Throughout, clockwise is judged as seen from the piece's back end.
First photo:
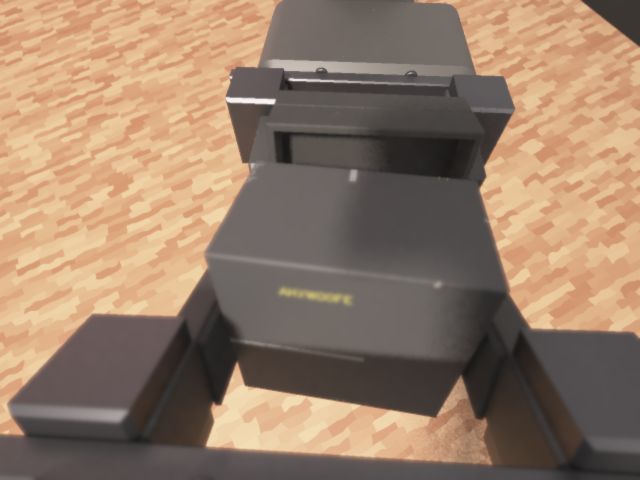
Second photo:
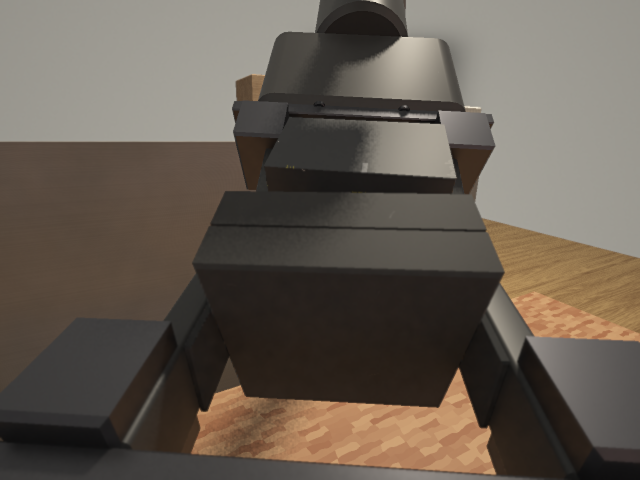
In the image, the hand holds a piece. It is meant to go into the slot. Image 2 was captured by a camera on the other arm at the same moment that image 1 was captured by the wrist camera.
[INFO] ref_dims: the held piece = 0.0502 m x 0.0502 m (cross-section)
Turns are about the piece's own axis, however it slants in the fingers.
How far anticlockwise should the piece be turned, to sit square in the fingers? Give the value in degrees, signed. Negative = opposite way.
3
